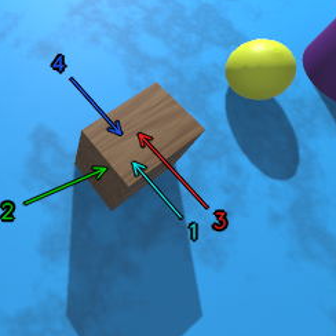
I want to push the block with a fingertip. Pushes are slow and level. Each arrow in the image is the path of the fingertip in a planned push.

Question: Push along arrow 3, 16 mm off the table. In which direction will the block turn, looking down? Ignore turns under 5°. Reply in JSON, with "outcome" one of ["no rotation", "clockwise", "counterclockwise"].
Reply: {"outcome": "counterclockwise"}
